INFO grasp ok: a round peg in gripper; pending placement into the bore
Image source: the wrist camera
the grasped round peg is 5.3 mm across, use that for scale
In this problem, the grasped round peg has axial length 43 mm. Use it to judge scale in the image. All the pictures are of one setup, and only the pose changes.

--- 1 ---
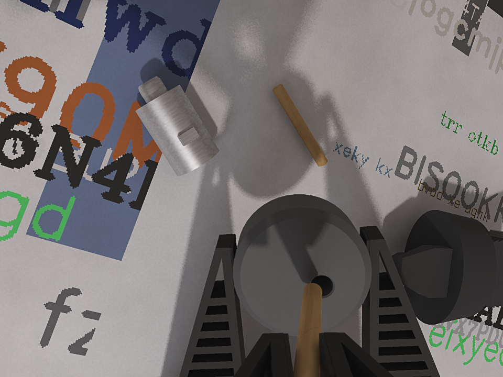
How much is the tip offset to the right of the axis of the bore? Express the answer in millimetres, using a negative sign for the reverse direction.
-3

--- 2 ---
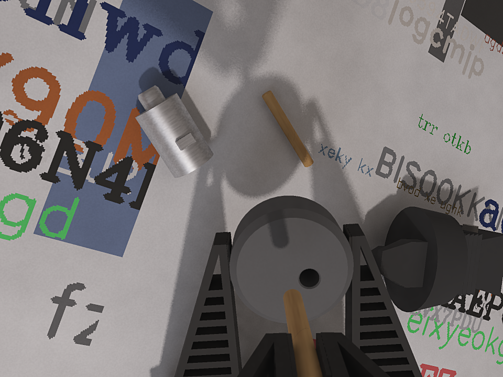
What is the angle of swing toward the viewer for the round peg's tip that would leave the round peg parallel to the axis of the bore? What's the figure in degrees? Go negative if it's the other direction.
5
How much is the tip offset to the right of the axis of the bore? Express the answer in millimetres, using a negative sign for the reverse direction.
-6

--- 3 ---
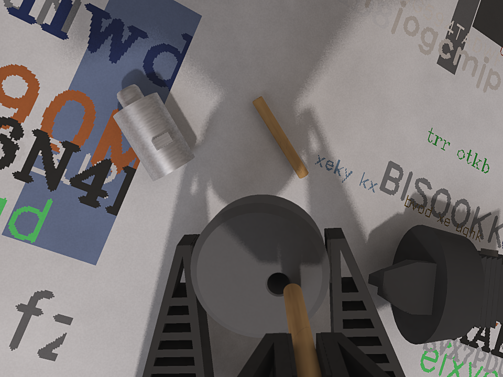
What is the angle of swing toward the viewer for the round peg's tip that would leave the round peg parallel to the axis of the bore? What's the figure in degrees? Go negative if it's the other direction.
-5
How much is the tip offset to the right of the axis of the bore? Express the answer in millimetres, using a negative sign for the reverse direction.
4

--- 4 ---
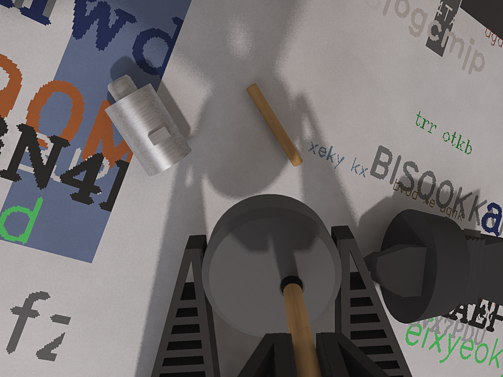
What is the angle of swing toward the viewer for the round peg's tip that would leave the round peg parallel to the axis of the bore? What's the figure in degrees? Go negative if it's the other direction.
0
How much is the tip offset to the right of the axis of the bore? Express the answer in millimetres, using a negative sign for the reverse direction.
0

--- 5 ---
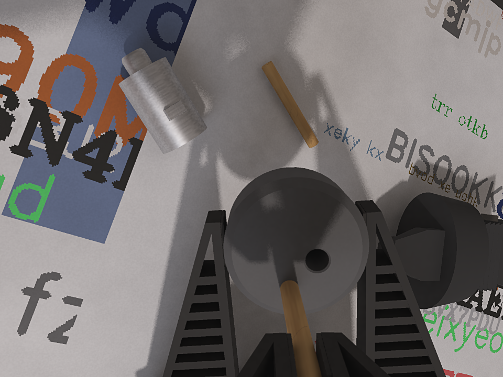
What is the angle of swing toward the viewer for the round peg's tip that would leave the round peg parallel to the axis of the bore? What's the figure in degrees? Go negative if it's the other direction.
-2
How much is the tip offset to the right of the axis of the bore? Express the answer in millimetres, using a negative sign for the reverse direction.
-10

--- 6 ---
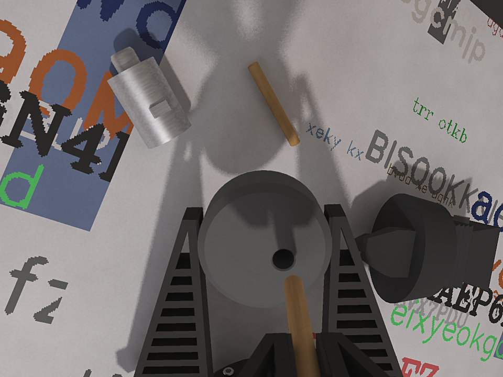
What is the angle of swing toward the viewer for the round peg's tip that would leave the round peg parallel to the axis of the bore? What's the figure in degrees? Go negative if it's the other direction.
-3
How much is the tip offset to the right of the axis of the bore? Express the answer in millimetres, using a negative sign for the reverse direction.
2

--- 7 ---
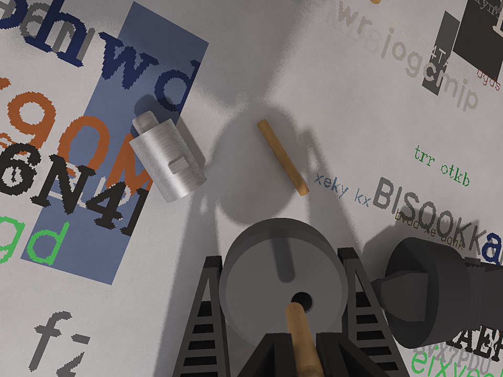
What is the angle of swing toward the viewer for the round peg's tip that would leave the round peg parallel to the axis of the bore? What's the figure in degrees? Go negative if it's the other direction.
7
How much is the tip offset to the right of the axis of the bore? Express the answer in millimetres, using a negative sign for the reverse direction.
-3

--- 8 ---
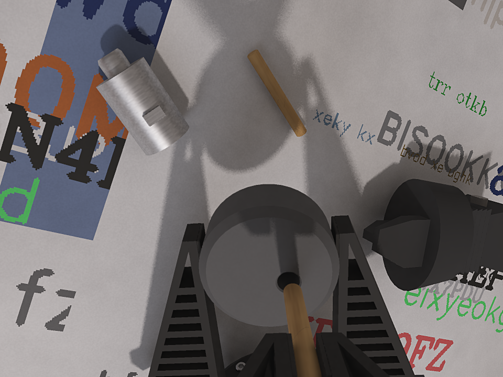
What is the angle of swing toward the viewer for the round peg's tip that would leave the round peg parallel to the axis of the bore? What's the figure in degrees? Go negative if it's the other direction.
9
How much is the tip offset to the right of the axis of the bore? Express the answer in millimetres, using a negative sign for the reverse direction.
1
